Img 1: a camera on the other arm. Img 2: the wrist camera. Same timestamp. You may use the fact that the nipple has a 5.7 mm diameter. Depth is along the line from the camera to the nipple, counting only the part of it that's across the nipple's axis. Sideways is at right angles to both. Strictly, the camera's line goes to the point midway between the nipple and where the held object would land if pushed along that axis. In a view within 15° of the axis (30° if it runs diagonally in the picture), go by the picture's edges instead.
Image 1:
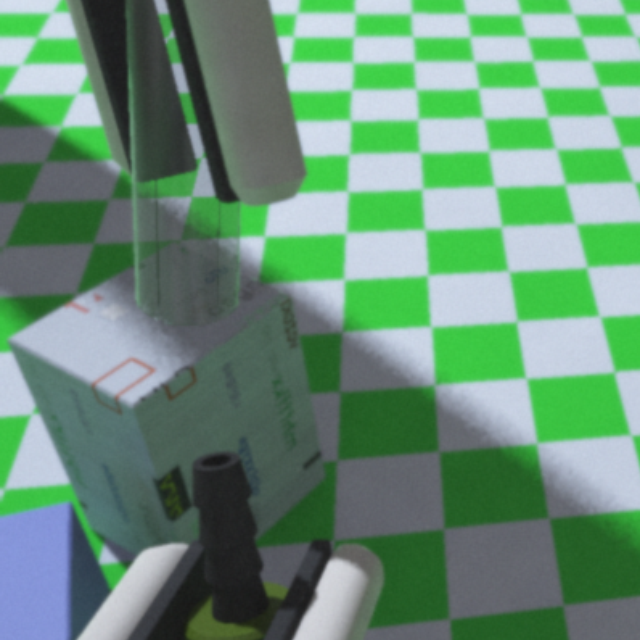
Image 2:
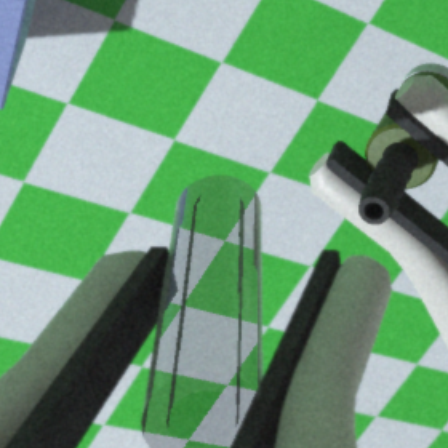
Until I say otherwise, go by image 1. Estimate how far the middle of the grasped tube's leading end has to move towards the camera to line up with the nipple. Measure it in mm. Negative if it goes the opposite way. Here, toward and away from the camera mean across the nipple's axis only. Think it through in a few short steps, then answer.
Image 1: leading end at (188, 301), nipple at (216, 460)
Image 2: leading end at (219, 210), nipple at (373, 211)
Let g be the gap along the axis, d the offset away from image 1's camera, and s the offset to the right in image 1
s ≈ -0.1 mm
In image 1 it looks 17.9 mm out along the axis: 0.92 g + 0.38 d = 17.9
In image 2 it looks -17.5 mm across the axis (right is positive): -0.99 d - 0.1 s = -17.5
Solving: g = 12.2 mm, d = 17.7 mm
Answer: 17.7
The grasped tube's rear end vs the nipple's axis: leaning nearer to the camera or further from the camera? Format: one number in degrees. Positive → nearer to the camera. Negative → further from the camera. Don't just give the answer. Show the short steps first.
If it were straight, the grasped tube would be seen about 76° from end-on
It's seen about 58° from end-on
Its rear end leans 76 - 58 = 18° nearer to the camera, so its leading end points further from the camera
Answer: 18
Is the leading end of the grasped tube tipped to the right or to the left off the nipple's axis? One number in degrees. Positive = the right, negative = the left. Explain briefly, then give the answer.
Leading end at (188, 301)
20 mm back along its center line: (187, 132)
If it were straight, that would be at (156, 117)
The difference has a component of 27.4 px to the right
At about 10.7 px/mm, that's 27.4 / 10.7 = 2.6 mm
Its rear end leans asin(2.6 / 20) = 7° that way, so its leading end points to the left
Answer: -7
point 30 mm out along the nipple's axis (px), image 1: (164, 156)
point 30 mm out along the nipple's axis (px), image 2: (308, 340)
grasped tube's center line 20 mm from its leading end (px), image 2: (212, 294)
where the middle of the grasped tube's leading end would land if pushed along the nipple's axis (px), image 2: (253, 168)
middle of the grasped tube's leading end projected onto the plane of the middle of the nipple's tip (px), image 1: (205, 402)
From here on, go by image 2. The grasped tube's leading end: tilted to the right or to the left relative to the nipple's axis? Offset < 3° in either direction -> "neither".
left
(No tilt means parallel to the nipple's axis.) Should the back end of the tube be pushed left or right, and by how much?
Left, 16°
